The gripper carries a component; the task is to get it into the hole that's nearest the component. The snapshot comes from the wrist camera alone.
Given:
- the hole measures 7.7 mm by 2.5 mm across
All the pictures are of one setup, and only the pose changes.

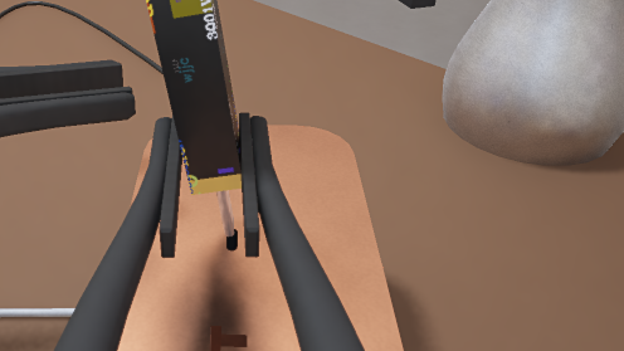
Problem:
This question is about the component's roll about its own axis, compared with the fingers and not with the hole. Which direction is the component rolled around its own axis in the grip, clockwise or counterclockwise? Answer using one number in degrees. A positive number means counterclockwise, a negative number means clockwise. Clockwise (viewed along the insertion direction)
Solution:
0
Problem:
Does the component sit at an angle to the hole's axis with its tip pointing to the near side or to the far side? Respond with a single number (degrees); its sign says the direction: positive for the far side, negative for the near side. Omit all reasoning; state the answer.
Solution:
-1
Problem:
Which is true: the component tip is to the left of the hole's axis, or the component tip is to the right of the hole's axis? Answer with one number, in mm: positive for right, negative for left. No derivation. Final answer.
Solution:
-0.6
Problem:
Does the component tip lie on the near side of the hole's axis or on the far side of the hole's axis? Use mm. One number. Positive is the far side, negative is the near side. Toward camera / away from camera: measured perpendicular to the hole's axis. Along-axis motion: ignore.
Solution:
+2.6
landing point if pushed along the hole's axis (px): (229, 232)
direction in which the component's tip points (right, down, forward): [0.18, 0.82, 0.54]
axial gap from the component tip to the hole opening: 1.5 mm

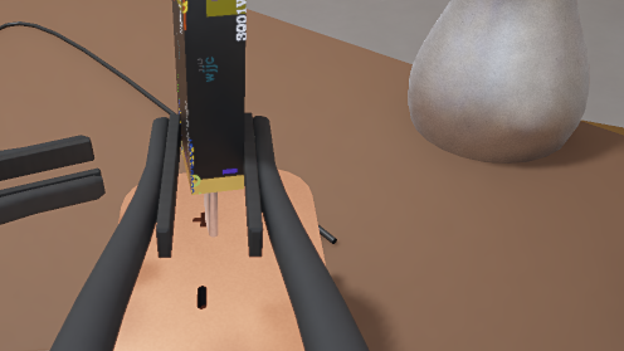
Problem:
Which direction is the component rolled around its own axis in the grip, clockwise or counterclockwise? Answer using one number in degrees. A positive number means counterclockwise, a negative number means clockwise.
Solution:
+10
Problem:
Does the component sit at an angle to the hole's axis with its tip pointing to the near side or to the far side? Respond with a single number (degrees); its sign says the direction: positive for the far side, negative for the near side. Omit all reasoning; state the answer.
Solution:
-3
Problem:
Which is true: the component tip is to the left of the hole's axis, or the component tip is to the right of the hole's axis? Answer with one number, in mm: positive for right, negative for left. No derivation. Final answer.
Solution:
+4.5
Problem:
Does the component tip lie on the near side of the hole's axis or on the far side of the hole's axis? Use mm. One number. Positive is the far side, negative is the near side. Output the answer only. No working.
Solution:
-0.5
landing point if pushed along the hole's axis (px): (219, 296)
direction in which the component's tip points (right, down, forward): [0.03, 0.82, 0.57]
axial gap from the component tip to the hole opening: 24.1 mm

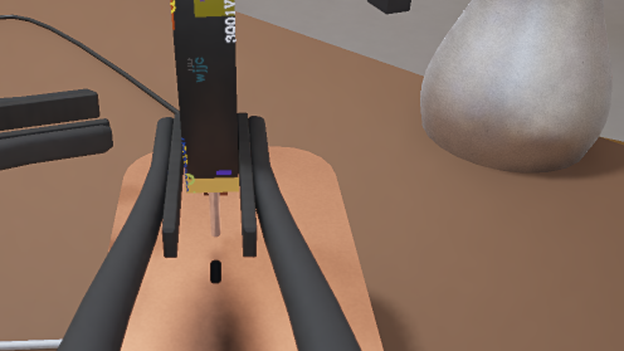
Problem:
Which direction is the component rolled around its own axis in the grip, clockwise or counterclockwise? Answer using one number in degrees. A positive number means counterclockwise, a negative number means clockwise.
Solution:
0
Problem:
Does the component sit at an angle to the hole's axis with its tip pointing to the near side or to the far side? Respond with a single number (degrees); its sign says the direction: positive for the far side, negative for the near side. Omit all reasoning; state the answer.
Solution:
0
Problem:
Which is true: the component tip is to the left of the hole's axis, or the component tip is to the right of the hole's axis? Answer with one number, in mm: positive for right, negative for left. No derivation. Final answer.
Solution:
+0.2
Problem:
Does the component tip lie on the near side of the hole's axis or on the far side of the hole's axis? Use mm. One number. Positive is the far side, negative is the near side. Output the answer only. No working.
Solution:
+9.1
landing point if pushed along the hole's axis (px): (216, 244)
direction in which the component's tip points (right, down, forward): [0.05, 0.82, 0.57]
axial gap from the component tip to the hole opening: 5.3 mm

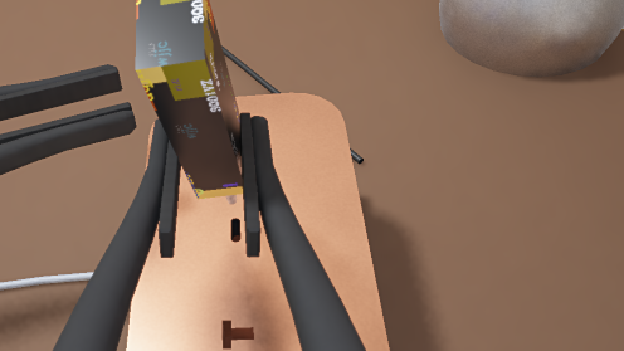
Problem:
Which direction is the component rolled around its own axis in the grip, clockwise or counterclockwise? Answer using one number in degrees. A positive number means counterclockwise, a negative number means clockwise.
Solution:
+2
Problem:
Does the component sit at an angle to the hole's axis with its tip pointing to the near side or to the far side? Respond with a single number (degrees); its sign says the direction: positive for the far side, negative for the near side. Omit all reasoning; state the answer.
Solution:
+14
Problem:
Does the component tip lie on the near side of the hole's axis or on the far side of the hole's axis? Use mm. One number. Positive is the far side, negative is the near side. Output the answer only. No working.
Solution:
+2.5
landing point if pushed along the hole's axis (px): (235, 221)
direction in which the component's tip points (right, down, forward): [0.20, 0.46, 0.86]
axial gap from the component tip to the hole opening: 12.2 mm

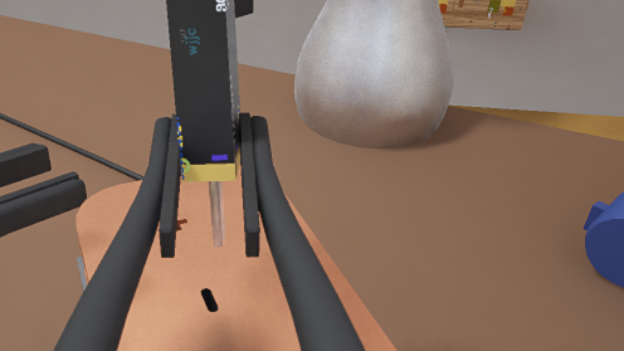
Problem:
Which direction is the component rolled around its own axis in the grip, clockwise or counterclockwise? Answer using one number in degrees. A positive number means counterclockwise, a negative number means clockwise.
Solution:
-6
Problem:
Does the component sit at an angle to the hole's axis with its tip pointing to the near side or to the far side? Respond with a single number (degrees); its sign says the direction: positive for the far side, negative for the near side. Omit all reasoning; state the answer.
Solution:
-17
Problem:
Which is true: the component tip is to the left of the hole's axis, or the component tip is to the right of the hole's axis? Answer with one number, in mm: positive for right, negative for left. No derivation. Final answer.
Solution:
+2.5
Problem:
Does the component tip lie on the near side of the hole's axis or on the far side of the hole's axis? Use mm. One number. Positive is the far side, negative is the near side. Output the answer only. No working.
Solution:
+3.6
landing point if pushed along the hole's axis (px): (219, 288)
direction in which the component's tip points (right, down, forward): [0.07, 0.95, 0.30]
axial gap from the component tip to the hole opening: 14.7 mm

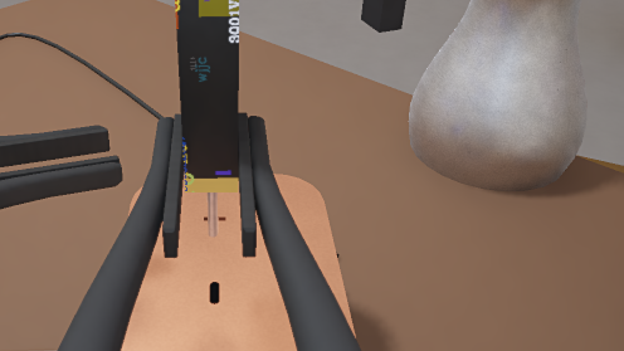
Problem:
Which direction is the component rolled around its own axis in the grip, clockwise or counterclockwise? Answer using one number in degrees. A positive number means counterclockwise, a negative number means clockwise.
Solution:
0
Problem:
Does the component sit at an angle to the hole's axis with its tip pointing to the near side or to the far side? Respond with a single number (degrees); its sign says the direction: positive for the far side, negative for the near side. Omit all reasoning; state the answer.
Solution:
0
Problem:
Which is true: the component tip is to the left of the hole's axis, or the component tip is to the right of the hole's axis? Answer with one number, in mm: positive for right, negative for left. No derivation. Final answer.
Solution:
0.0
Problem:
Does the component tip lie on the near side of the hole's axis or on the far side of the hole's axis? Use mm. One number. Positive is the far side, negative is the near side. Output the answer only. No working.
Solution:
0.0
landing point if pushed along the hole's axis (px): (214, 292)
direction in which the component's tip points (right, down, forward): [0.03, 0.82, 0.57]
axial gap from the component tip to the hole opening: 21.2 mm

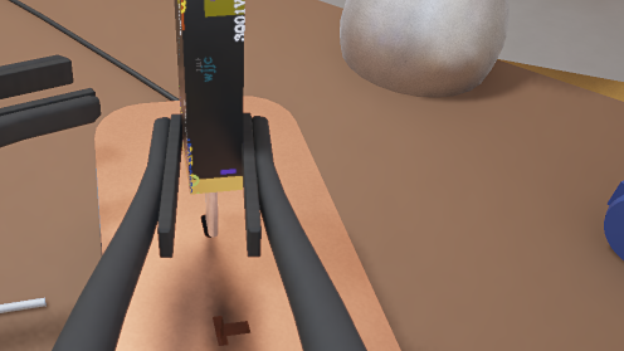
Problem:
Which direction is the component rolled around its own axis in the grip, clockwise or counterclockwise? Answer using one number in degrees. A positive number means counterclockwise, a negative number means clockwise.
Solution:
+8
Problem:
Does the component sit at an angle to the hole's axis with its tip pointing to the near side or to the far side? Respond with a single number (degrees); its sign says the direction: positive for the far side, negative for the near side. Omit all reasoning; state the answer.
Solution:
-7
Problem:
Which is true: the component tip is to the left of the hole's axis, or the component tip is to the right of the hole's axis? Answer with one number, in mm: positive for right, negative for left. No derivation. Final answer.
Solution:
+1.0
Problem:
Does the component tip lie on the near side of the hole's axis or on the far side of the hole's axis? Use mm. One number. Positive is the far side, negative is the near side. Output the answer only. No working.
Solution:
-3.6
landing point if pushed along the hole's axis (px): (211, 237)
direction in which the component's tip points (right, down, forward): [0.03, 0.82, 0.57]
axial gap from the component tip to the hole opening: 3.5 mm

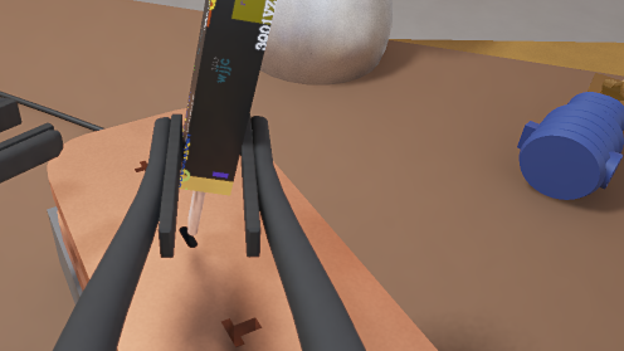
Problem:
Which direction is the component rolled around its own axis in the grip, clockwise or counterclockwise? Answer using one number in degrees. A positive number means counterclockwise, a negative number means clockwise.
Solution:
0
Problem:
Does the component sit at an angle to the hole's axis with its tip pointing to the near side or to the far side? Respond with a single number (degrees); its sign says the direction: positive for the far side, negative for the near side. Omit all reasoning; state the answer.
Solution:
-4
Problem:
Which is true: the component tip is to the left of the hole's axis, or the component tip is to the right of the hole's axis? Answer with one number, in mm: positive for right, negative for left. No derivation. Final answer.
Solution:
+1.2
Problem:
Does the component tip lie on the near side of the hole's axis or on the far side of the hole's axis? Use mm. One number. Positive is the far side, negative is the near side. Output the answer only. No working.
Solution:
-2.2
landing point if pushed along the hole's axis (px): (193, 243)
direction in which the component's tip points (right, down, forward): [-0.16, 0.81, 0.57]
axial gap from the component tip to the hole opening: 5.9 mm
